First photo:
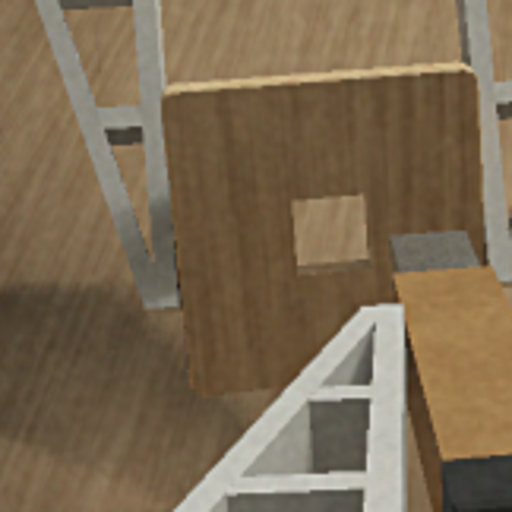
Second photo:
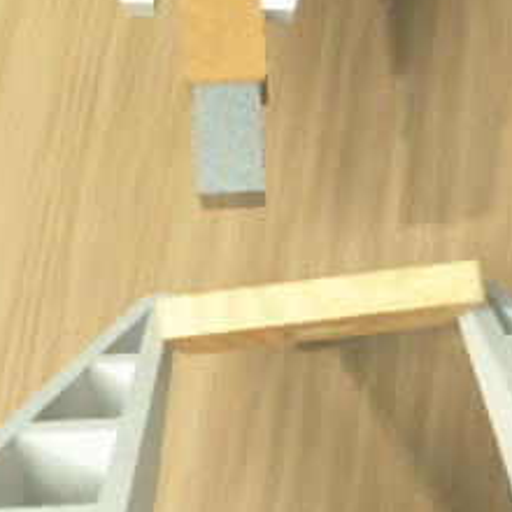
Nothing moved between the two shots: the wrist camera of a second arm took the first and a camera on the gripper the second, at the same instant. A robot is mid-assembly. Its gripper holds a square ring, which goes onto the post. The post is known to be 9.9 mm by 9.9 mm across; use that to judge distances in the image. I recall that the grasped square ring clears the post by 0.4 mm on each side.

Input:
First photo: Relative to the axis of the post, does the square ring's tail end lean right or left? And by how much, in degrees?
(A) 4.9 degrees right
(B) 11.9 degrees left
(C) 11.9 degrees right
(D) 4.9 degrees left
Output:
D

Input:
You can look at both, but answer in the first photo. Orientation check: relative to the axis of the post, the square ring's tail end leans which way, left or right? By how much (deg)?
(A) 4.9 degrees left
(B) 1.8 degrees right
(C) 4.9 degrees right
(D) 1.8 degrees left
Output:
A

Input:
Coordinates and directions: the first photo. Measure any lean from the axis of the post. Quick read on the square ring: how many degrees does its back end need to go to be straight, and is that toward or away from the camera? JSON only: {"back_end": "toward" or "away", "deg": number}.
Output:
{"back_end": "toward", "deg": 3.7}

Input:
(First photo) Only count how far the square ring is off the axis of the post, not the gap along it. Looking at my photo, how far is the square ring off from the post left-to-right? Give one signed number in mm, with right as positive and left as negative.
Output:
-11 mm
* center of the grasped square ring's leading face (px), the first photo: [333, 235]
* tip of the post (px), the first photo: [429, 268]
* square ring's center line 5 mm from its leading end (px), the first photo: [328, 226]
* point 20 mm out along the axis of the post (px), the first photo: [413, 220]
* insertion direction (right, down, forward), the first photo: [0.13, 0.40, -0.91]
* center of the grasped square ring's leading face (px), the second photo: [315, 295]
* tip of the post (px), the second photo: [232, 200]
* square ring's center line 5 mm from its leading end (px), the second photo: [319, 328]
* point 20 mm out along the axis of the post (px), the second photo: [238, 332]
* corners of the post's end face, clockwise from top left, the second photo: [196, 193], [264, 190], [266, 207], [202, 210]
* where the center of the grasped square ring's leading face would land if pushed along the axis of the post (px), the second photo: [310, 196]
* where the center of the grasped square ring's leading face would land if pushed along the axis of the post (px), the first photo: [340, 272]

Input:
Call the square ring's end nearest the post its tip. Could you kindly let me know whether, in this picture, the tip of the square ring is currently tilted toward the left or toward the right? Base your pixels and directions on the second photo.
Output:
The tip is tilted toward the left.
